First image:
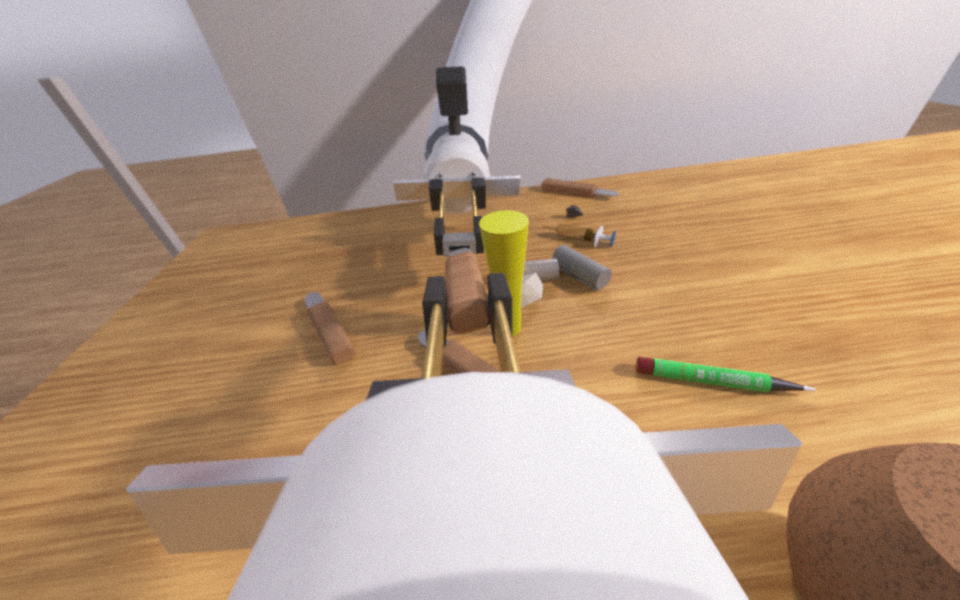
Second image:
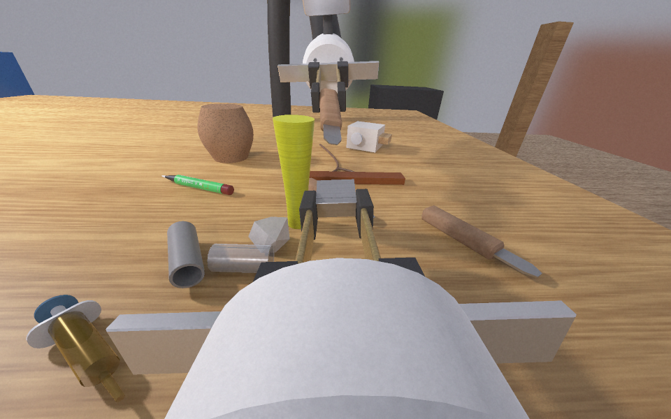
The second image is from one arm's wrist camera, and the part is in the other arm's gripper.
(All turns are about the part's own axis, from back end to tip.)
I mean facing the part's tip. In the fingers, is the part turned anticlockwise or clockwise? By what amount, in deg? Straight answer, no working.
13° clockwise
